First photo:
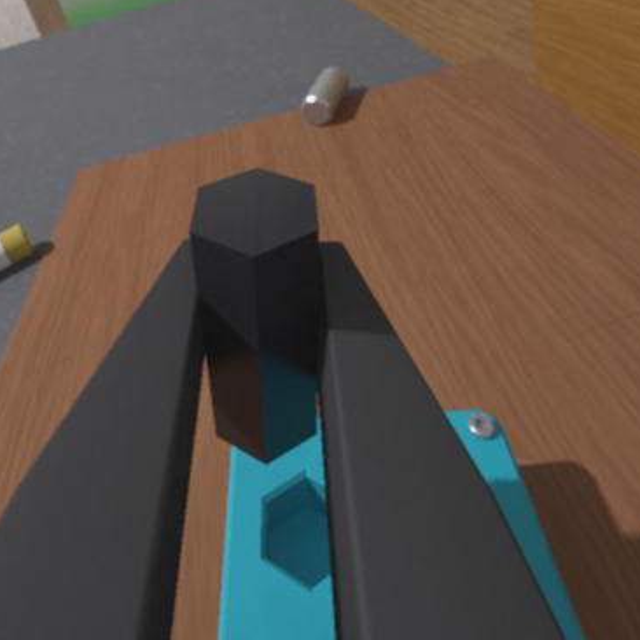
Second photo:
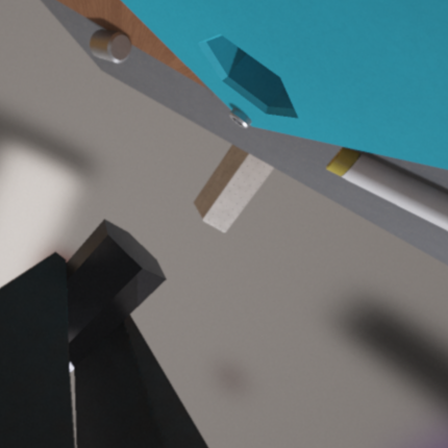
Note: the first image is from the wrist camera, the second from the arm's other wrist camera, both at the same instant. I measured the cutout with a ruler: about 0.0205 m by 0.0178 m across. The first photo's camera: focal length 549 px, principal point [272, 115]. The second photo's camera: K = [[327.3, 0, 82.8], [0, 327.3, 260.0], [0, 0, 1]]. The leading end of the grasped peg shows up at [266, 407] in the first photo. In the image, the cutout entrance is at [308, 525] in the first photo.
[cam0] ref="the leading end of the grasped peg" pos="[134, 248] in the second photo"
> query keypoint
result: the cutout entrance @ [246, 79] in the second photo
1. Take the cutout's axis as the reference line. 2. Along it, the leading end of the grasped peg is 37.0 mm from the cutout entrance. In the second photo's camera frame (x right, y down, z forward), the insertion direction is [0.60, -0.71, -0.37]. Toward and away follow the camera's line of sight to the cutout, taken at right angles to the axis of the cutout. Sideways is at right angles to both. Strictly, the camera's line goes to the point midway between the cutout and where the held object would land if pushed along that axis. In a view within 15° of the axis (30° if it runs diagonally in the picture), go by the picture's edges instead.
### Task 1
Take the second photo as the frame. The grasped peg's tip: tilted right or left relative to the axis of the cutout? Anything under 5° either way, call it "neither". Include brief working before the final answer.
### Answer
Tip at [134, 248]
20 mm back along its center line: [79, 306]
If it were straight, that would be at [81, 306]
The difference has a component of 1.3 px left
At about 4.06 px/mm, that's 1.3 / 4.06 = 0.3 mm
Its tail end leans asin(0.3 / 20) = 1° that way, so its tip points right
So: neither
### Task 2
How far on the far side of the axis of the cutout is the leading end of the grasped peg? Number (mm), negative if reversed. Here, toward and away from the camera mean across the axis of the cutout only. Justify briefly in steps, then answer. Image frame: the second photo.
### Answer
The second photo: tip at [134, 248], cutout at [246, 79]
The first photo: tip at [266, 407], cutout at [308, 525]
Let g be the gap along the axis, d the offset away from the second photo's camera, and s the offset to the right in the second photo
s ≈ 5.8 mm
In the second photo it looks 36.3 mm out along the axis: 0.97 g + 0.26 d - 0.01 s = 36.3
In the first photo it looks 16.7 mm out along the axis: 0.45 g + 0.84 d - 0.32 s = 16.7
Solving: g = 36.9 mm, d = 2.3 mm
So: 2.3
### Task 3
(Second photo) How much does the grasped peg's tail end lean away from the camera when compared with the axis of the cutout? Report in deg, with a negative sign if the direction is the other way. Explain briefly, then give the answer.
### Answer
If it were straight, the grasped peg would be seen about 104° from end-on
It's seen about 102° from end-on
Its tail end leans 104 - 102 = 2° closer to the camera, so its tip points farther from the camera
So: -2
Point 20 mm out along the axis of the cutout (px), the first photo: [305, 466]
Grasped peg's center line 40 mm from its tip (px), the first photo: [256, 230]
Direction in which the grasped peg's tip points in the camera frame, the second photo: [0.63, -0.70, -0.34]
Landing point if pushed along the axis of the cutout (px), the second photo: [268, 103]
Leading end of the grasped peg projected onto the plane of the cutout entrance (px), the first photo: [278, 525]
